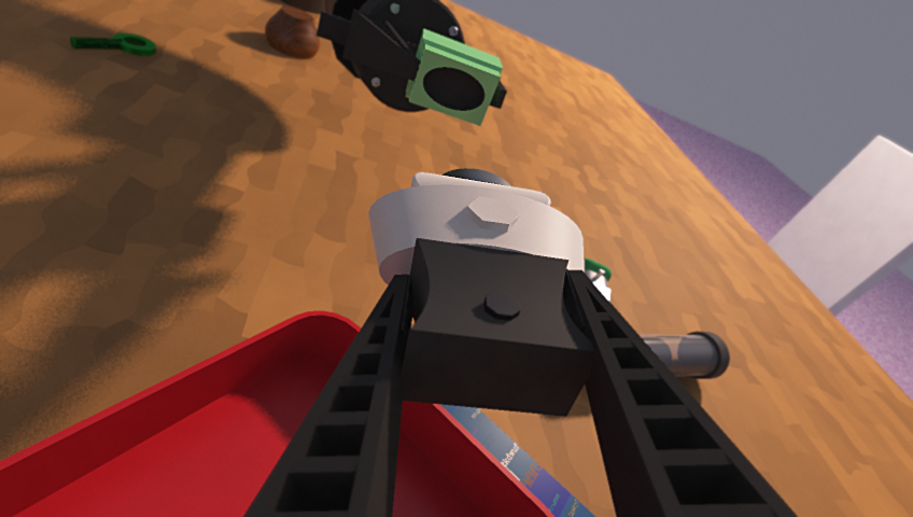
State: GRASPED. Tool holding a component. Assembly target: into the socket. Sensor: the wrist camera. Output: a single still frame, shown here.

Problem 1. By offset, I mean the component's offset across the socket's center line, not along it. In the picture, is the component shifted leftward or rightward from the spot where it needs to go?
It's shifted rightward.
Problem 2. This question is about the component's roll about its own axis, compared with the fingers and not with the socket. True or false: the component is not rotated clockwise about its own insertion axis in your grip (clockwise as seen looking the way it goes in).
False
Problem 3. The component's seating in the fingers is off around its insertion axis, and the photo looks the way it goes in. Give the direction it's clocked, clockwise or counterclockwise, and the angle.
clockwise, 13.0°
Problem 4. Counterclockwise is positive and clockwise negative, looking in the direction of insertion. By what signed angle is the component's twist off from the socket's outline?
+9.0°
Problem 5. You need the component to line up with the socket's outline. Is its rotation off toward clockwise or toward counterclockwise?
It's off toward counterclockwise.
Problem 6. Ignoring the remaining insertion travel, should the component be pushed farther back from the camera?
No.
